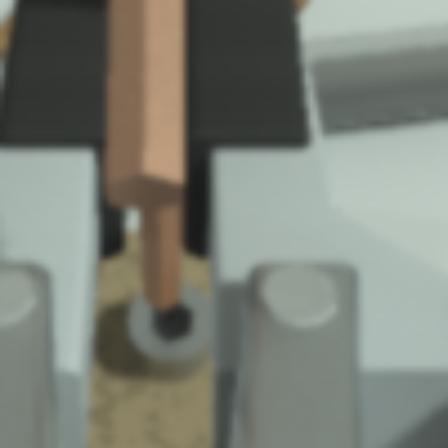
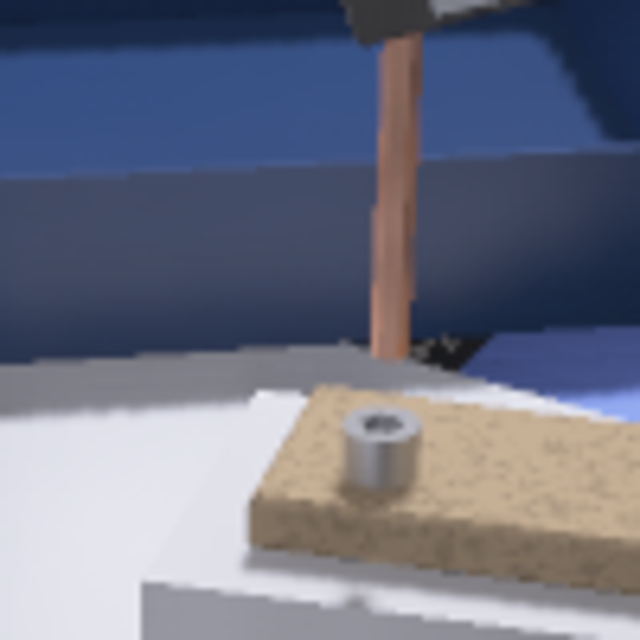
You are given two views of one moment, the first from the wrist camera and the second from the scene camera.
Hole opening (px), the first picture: (171, 320)
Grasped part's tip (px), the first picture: (162, 291)
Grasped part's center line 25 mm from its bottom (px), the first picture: (160, 190)
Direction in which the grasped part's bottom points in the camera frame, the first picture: [0.00, 0.55, 0.84]
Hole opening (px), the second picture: (381, 423)
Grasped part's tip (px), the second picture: (389, 354)
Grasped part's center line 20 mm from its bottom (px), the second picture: (395, 208)
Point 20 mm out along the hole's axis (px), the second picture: (384, 280)
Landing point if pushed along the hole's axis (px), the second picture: (388, 427)
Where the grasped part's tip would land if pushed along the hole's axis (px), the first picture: (162, 327)
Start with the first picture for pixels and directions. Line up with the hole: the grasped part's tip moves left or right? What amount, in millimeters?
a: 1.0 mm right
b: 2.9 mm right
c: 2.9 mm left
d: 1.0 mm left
a
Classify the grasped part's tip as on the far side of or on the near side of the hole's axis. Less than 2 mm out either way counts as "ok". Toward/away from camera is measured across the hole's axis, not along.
ok
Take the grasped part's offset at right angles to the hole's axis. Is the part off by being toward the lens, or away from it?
Toward the lens, 0.9 mm.
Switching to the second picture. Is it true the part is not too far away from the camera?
Yes
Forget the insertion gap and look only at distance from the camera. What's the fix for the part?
Move it away from the camera.
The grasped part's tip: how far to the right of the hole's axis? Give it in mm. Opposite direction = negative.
0.8
